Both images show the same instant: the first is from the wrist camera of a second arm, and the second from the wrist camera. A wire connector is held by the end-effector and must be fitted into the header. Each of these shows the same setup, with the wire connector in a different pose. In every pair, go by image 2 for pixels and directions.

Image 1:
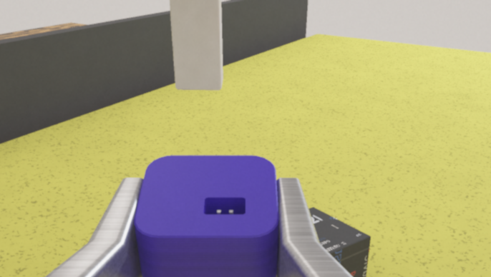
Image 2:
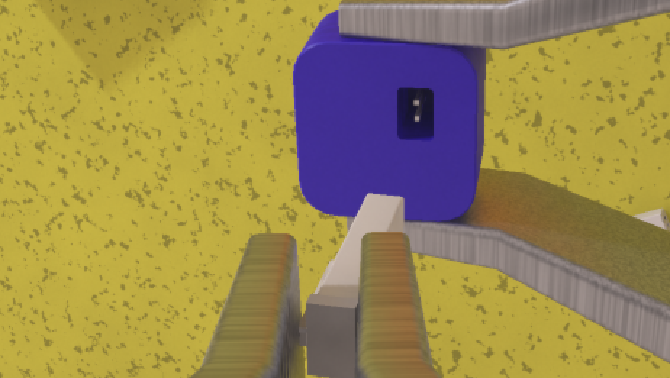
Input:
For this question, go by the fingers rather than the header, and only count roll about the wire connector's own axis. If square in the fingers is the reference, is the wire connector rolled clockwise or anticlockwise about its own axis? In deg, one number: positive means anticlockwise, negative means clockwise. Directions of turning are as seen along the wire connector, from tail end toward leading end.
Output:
-2
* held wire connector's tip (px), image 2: (385, 221)

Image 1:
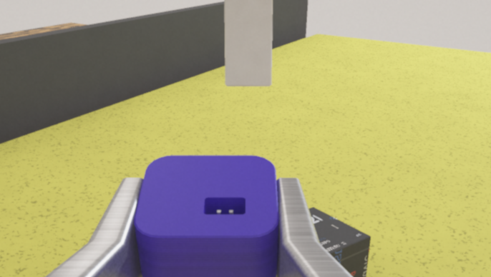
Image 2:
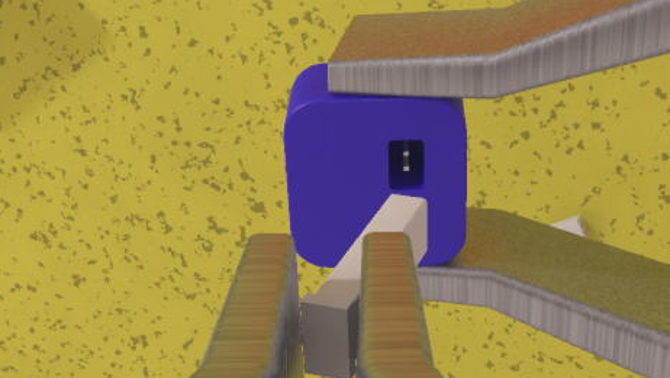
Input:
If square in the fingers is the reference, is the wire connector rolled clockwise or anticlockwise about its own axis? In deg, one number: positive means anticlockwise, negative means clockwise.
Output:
0
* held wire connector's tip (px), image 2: (409, 222)
